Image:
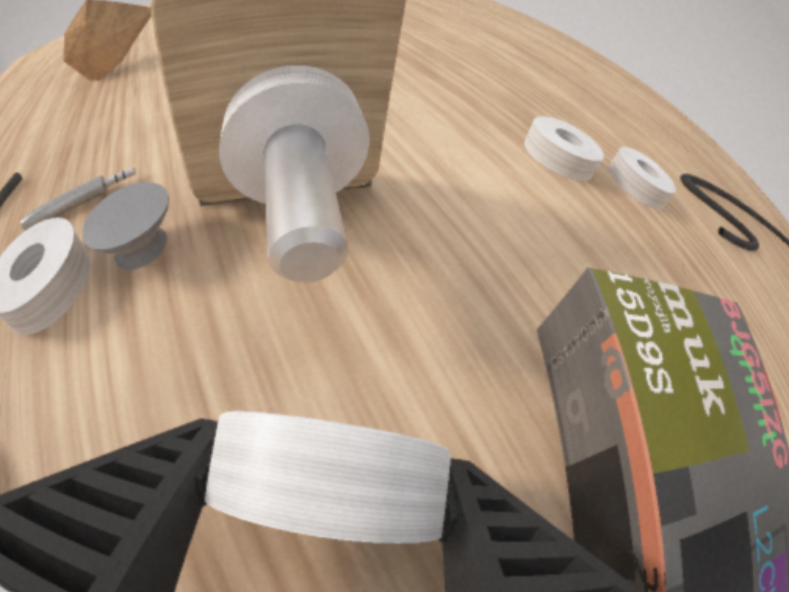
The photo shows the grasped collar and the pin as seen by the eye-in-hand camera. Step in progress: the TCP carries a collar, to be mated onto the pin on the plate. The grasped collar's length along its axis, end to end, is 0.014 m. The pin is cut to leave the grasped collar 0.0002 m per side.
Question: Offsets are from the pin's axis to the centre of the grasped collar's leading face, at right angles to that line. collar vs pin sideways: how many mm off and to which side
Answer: 0.8 mm, left
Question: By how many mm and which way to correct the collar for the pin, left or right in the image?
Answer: 0.8 mm right
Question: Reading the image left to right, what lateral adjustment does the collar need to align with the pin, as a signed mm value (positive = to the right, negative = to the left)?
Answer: +0.8 mm
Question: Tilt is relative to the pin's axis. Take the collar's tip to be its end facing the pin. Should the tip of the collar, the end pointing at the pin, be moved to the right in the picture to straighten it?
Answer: No
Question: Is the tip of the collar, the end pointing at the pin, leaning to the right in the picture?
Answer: Yes
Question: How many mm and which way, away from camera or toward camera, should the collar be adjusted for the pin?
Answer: 8.4 mm toward the camera.
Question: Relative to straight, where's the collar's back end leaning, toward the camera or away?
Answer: It's leaning away from the camera.
